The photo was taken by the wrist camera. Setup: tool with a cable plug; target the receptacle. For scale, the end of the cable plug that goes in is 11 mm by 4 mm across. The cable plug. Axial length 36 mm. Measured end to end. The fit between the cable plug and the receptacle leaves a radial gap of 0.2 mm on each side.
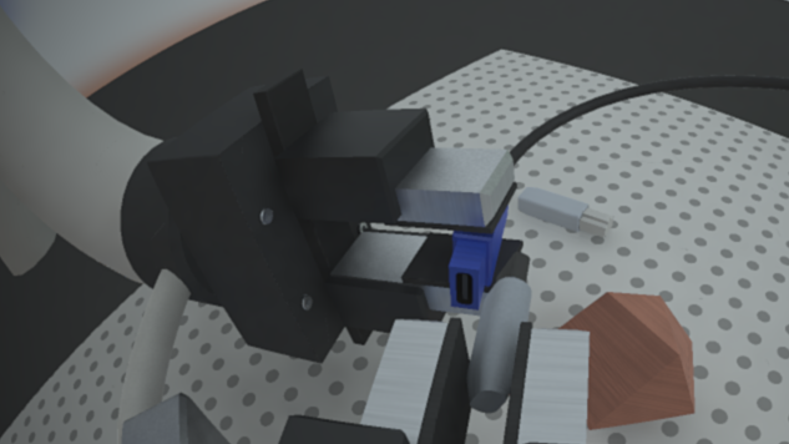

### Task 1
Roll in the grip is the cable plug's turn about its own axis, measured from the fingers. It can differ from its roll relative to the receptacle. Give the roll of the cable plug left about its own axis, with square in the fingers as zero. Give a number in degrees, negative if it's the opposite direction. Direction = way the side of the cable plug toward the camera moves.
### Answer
-30
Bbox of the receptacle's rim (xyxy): [455, 271, 472, 305]
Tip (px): (513, 268)
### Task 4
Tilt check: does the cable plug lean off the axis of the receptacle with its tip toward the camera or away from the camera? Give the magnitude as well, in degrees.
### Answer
Toward, 1°
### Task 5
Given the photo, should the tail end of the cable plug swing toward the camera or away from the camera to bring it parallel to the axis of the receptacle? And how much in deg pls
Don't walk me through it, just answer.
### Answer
Toward, 1°
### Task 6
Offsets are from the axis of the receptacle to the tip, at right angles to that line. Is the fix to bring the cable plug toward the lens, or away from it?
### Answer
Away from the lens, 13.3 mm.
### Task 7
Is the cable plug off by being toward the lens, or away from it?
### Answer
Toward the lens, 13.3 mm.
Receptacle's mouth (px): (464, 289)
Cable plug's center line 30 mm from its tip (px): (492, 376)
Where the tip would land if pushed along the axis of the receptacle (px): (514, 260)
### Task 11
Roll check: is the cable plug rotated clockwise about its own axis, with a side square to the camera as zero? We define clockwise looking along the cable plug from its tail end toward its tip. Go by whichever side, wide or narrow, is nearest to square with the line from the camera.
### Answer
Yes
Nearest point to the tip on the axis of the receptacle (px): (462, 296)
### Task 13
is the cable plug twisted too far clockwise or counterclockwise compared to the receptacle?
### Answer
clockwise
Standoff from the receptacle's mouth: 0.0025 m
